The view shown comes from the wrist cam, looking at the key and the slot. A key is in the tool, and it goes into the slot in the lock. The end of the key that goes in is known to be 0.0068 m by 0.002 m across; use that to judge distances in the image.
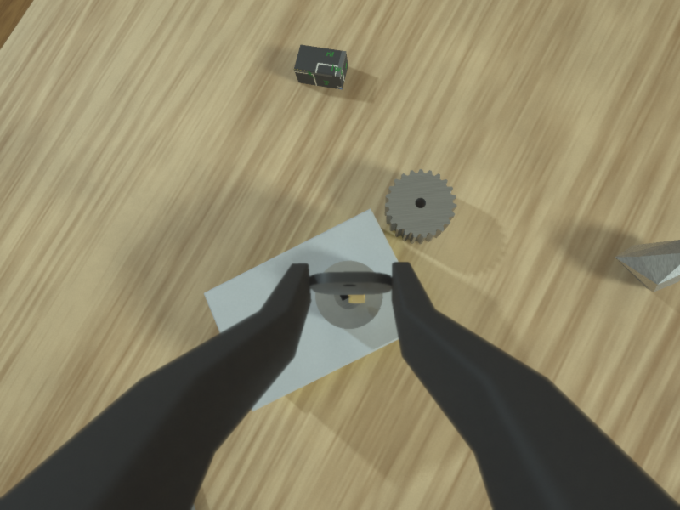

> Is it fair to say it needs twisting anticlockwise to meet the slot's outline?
Yes

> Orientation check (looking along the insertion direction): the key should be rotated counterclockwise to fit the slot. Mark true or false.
True

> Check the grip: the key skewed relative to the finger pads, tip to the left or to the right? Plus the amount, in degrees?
1 degree right

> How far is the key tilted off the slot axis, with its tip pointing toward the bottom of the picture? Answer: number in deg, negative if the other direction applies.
7

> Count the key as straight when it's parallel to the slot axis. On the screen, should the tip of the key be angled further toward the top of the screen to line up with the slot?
Yes

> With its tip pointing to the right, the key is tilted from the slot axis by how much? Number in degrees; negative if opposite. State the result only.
-2

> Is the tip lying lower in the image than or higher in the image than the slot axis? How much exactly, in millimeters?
2.9 mm lower

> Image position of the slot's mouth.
(348, 294)

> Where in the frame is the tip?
(357, 301)

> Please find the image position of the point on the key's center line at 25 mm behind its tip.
(354, 292)

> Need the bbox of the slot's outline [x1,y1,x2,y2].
[339, 287, 357, 301]

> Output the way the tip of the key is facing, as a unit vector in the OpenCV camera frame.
[0.06, 0.25, 0.97]

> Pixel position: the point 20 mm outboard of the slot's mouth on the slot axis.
(343, 293)

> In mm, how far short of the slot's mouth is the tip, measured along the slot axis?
Can't tell exactly when looking along the axis: probably 0 to 8 mm. A side view would settle it.

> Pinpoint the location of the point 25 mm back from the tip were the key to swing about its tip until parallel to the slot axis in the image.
(352, 301)

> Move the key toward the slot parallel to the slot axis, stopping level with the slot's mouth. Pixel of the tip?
(357, 301)

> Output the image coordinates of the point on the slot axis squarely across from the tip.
(347, 294)
